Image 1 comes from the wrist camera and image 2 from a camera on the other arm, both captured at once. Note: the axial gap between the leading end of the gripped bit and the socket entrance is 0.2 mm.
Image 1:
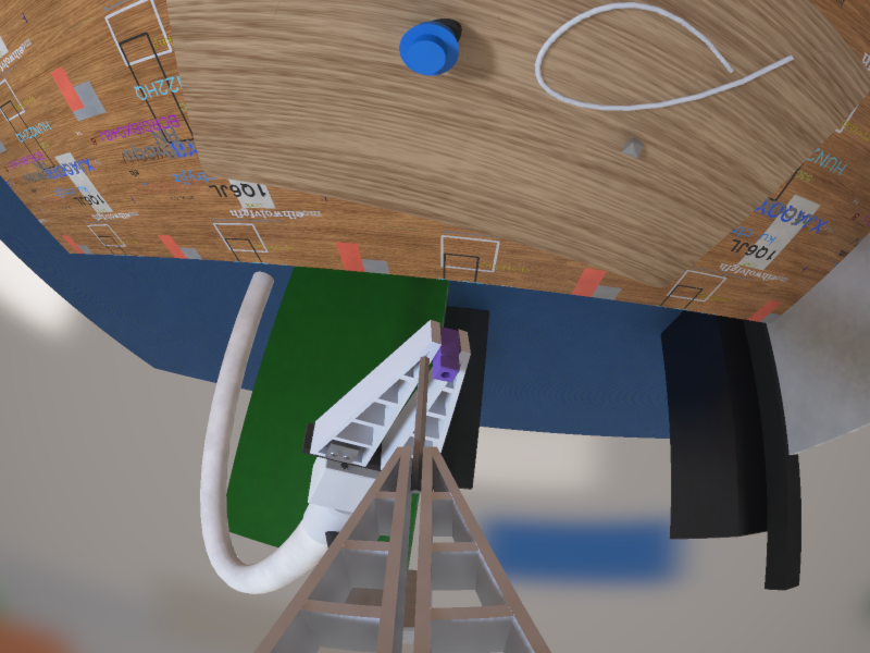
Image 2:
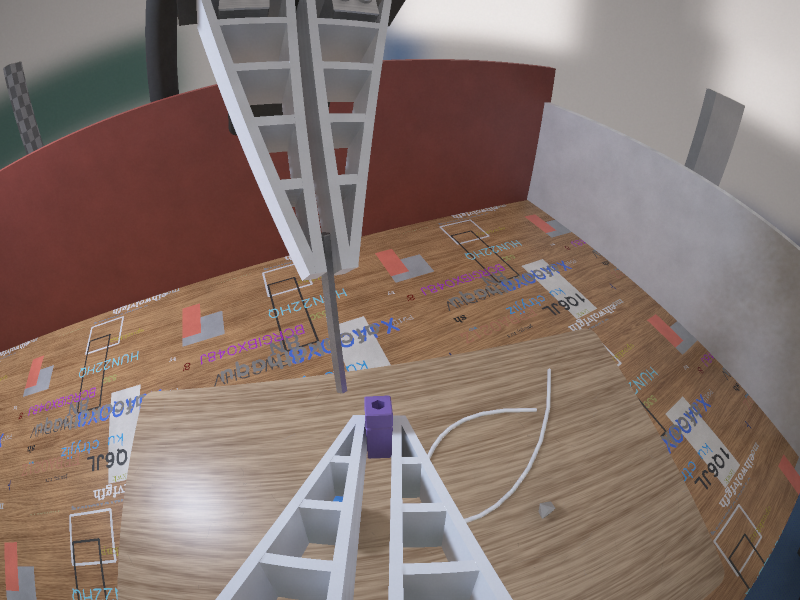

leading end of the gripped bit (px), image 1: (424, 358)
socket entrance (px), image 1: (446, 375)
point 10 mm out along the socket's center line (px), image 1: (446, 394)
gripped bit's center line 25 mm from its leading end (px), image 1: (421, 411)
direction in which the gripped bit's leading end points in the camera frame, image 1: [0.04, -0.72, 0.69]
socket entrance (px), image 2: (378, 404)
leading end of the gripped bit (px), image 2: (341, 390)
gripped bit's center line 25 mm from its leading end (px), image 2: (333, 330)
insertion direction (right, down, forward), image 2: [-0.01, 0.90, 0.43]
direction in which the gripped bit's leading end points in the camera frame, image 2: [0.02, 0.90, 0.43]
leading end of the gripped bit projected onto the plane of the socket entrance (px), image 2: (341, 390)
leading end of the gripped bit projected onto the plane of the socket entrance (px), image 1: (424, 358)
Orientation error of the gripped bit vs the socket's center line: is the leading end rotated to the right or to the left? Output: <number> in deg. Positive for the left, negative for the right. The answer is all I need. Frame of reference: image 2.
-2
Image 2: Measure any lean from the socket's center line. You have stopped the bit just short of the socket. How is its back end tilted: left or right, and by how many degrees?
Left, 2°
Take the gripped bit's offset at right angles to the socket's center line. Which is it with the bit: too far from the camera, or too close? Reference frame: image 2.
Too far from the camera, 8 mm.
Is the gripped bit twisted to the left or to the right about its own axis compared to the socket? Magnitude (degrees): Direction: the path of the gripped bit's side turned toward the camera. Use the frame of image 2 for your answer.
Unclear from this view: somewhere between 3° right and 31° right. A closer look or another angle would help.
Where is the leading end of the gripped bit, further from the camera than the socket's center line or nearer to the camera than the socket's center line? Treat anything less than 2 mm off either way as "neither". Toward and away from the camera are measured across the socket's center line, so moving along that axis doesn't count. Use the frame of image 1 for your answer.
nearer
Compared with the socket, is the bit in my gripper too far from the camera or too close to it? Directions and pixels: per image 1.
It's too close to the camera.
